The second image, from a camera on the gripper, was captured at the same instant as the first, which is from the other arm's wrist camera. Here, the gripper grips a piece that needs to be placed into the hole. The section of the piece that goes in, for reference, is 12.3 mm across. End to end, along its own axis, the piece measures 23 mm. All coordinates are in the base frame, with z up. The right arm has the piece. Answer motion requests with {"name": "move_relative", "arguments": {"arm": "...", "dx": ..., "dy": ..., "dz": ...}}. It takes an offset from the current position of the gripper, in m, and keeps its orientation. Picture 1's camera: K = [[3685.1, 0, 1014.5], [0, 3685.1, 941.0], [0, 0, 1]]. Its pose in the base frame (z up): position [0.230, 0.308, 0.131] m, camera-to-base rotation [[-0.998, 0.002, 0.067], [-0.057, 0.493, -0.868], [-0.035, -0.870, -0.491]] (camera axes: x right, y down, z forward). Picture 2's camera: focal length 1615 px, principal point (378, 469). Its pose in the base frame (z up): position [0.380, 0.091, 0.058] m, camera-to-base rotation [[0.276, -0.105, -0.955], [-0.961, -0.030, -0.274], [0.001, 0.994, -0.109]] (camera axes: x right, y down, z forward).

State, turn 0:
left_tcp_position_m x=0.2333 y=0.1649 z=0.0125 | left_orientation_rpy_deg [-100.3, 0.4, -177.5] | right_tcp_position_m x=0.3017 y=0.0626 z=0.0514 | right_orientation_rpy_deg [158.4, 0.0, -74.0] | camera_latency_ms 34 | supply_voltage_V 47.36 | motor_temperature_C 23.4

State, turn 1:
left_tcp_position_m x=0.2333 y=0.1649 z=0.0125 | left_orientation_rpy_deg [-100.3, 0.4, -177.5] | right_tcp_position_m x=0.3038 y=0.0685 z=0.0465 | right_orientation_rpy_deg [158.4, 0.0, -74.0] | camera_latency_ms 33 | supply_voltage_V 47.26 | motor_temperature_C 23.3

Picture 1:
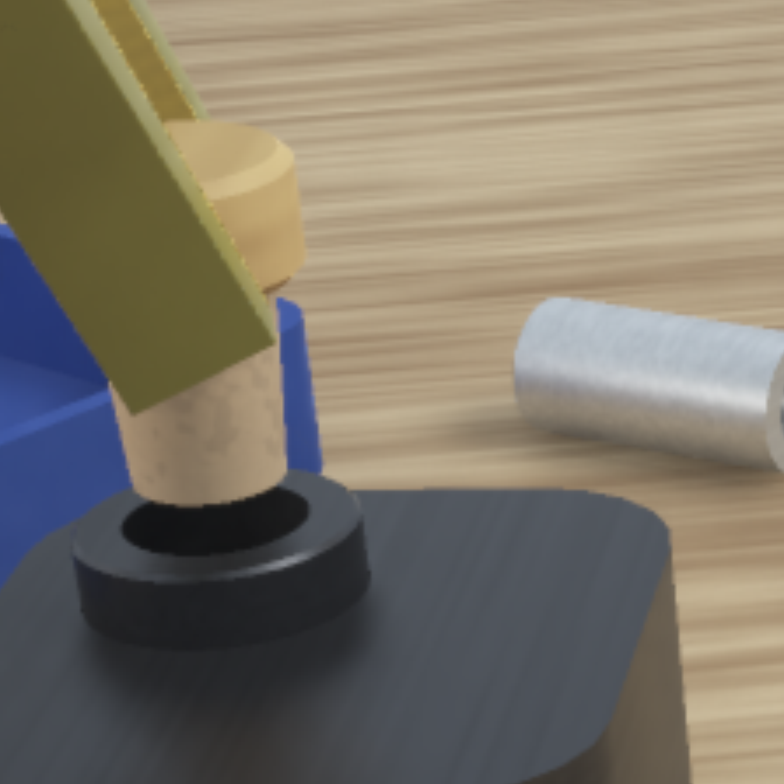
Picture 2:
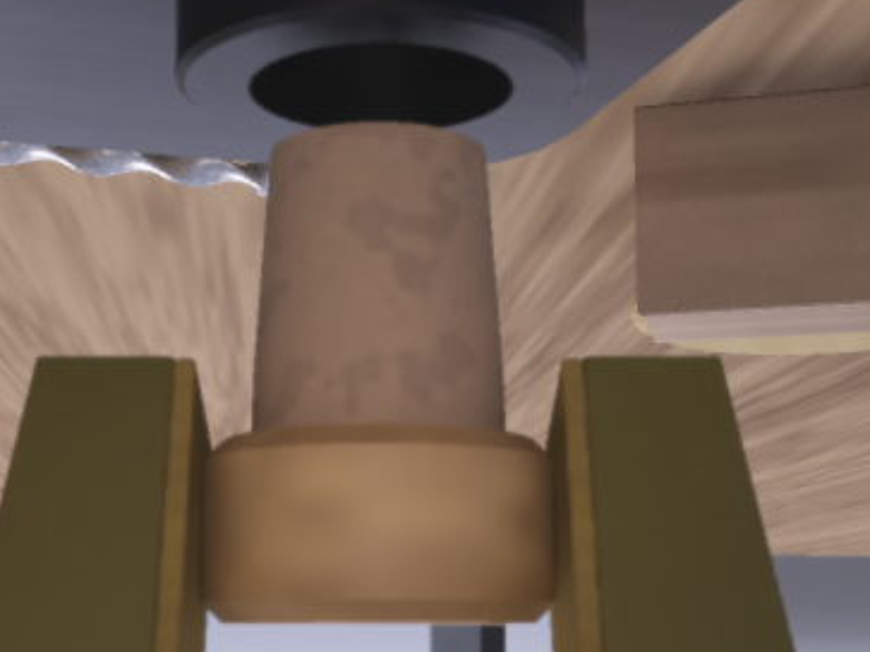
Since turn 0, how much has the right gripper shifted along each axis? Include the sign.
x=0.0021 y=0.0059 z=-0.0049
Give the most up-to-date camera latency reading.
33 ms
